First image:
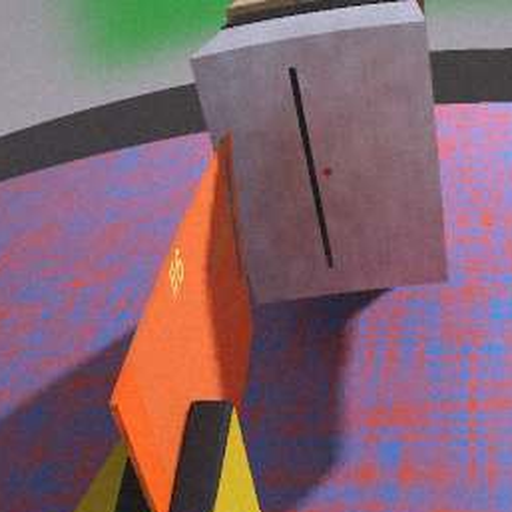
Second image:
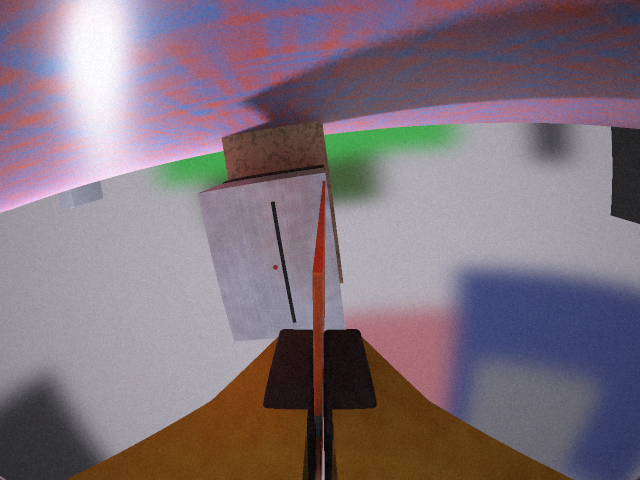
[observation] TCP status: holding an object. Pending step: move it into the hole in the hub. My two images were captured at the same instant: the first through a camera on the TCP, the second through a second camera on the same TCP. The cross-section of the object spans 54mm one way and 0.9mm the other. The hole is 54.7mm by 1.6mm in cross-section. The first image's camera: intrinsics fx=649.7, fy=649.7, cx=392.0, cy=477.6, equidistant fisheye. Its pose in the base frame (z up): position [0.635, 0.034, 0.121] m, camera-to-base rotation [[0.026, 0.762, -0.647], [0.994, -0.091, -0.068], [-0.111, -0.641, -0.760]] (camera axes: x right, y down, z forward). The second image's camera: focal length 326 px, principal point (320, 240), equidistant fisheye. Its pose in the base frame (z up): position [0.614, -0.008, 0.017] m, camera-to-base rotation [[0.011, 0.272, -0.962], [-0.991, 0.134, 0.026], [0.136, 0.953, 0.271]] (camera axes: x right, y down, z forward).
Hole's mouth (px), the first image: (312, 174)
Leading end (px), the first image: (239, 237)
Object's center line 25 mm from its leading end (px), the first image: (224, 296)
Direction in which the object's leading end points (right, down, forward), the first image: [-0.06, -0.76, 0.65]
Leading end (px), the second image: (323, 254)
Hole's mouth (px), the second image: (283, 266)
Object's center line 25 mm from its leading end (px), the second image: (323, 281)
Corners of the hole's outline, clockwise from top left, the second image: (270, 203), (274, 203), (296, 321), (292, 321)
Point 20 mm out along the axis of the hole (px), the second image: (278, 285)
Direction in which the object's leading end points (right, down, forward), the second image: [0.02, -0.27, 0.96]
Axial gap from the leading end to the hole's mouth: 1.41 cm
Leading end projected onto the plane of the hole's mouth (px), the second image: (323, 243)
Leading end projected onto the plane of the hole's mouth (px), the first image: (249, 211)
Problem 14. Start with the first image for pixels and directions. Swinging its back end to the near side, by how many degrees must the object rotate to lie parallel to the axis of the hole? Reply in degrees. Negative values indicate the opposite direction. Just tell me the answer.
-1
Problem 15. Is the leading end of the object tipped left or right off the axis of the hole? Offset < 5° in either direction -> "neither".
neither
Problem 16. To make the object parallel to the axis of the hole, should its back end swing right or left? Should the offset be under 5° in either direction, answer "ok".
ok
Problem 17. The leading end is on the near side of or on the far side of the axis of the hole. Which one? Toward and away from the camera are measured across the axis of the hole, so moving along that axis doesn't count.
Far side
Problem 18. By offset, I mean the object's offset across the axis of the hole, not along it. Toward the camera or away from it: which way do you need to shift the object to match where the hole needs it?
Toward
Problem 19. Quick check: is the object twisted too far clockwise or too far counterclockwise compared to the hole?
clockwise
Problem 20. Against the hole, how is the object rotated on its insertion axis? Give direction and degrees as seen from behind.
Clockwise 8°
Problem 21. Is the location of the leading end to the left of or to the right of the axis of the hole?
Left
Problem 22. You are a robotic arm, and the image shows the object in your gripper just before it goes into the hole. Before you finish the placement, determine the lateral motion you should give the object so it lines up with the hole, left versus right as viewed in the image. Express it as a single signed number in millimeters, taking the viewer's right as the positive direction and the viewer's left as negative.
+12.5 mm
